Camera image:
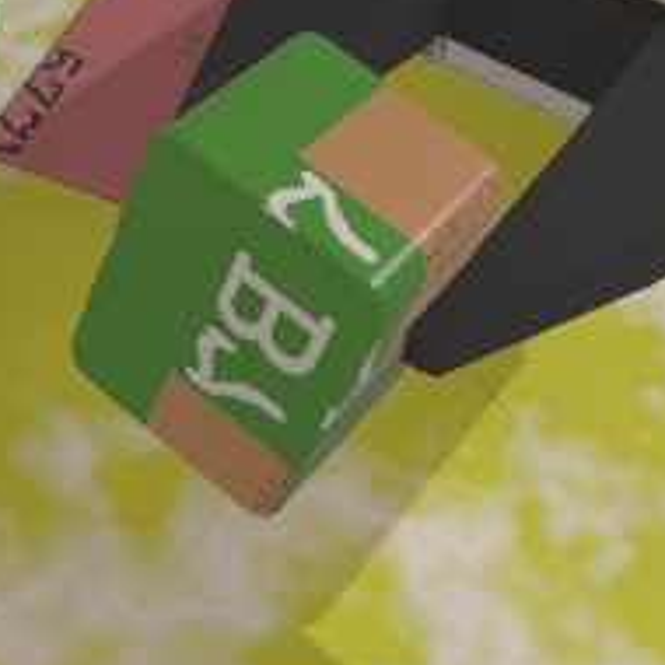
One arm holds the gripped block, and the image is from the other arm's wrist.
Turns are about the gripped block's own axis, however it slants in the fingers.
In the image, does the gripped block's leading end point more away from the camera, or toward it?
Toward
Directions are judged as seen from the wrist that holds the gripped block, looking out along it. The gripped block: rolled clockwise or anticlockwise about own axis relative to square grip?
Anticlockwise
